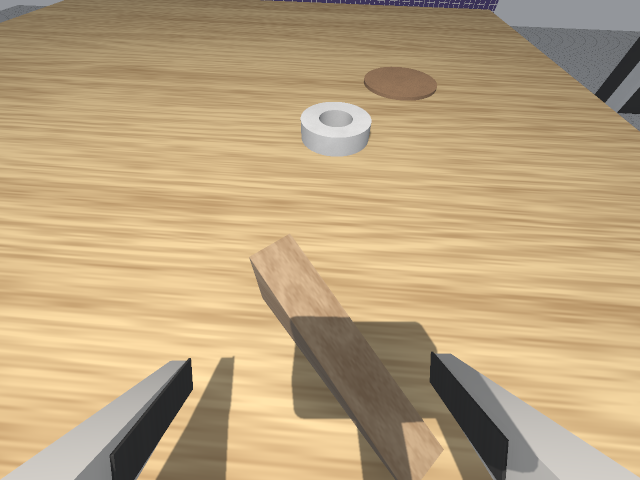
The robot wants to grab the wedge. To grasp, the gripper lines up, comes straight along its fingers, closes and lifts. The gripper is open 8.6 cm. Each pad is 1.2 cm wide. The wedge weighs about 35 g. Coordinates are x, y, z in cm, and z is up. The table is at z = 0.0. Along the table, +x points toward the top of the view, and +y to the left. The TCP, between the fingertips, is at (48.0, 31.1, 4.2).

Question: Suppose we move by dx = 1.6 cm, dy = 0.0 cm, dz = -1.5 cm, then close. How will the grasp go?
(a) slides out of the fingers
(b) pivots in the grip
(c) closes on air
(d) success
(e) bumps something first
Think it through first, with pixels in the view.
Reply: Open fingertips: (215, 340) and (409, 335)
Their height above the table: 2.7 cm
Way in: clear.
The fingers overlap it by 0.3 cm from their tips.
They meet a corner or a slope.
That's too steep for friction to hold.
Answer: a
